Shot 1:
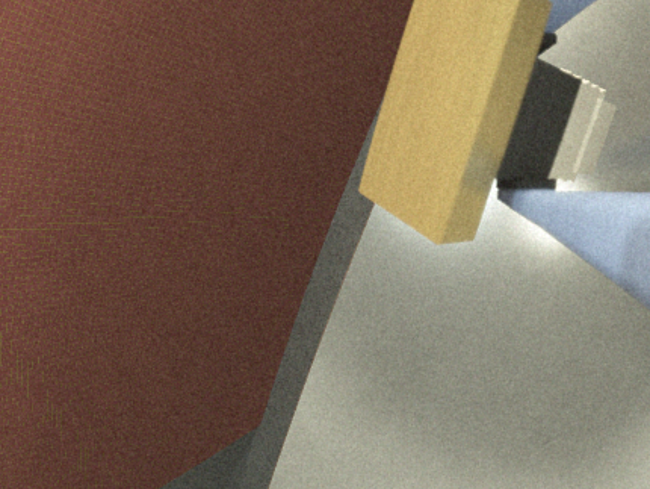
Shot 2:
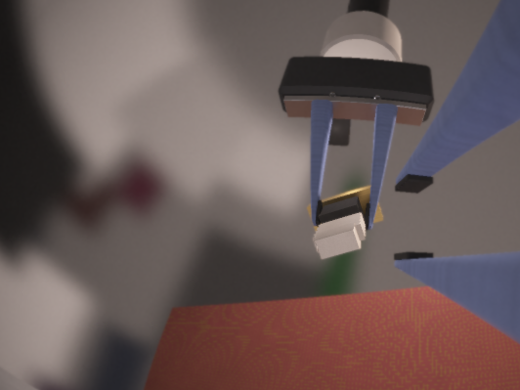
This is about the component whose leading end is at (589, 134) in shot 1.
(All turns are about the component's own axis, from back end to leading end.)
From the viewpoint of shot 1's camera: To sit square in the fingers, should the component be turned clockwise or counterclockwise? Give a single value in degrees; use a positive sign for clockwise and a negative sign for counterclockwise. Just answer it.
-21

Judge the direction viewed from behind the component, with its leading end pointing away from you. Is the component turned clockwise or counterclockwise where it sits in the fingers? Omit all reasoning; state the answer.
clockwise

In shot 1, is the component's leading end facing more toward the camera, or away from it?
away
